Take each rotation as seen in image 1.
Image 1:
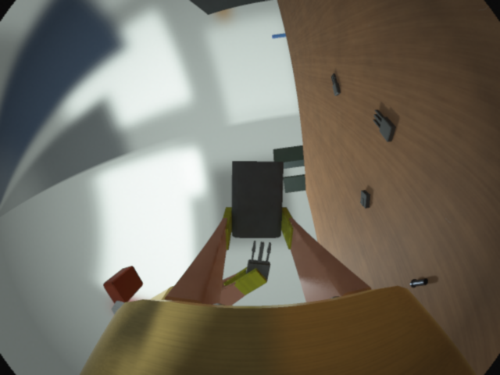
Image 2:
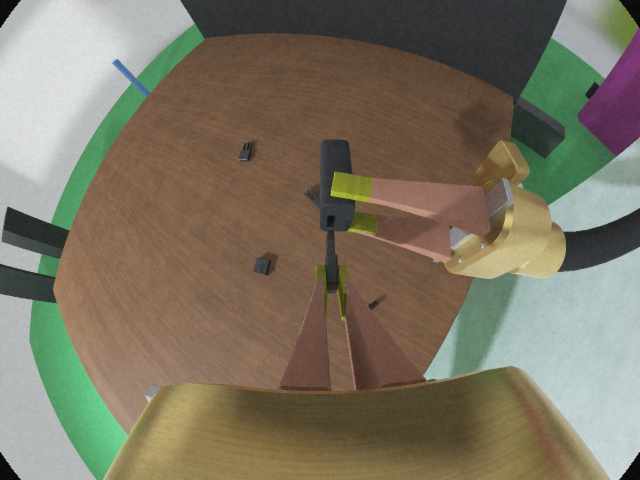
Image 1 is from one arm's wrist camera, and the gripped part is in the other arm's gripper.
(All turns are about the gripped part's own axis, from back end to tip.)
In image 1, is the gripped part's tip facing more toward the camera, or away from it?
Toward
